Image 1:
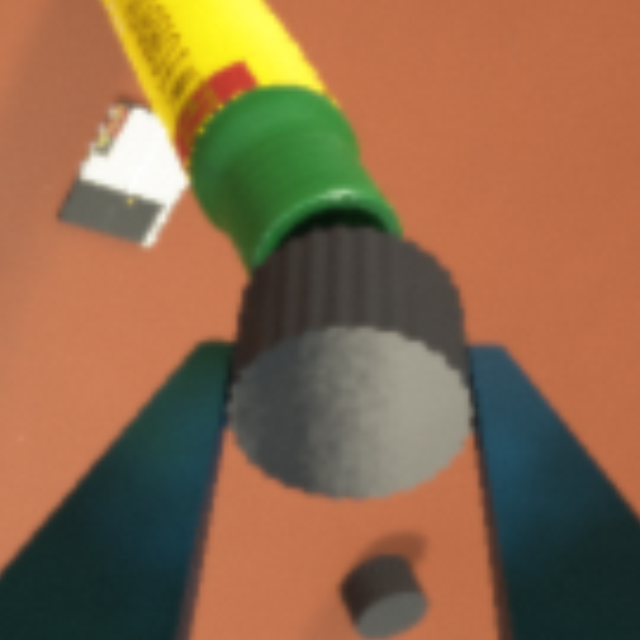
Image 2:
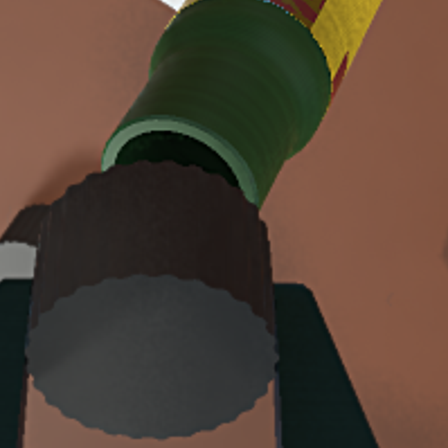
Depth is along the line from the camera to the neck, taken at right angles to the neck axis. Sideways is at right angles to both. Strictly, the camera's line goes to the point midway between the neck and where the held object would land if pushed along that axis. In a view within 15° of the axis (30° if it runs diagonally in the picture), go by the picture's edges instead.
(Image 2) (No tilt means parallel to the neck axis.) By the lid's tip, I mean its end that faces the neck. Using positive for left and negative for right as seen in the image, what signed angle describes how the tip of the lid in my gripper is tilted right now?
20°

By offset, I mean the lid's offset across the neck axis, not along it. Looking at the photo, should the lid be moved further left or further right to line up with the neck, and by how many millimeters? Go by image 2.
Further left, 1.3 mm

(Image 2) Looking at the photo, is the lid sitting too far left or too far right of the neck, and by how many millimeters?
Too far right, 1.3 mm

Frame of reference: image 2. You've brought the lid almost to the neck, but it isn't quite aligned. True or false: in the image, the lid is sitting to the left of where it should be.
False
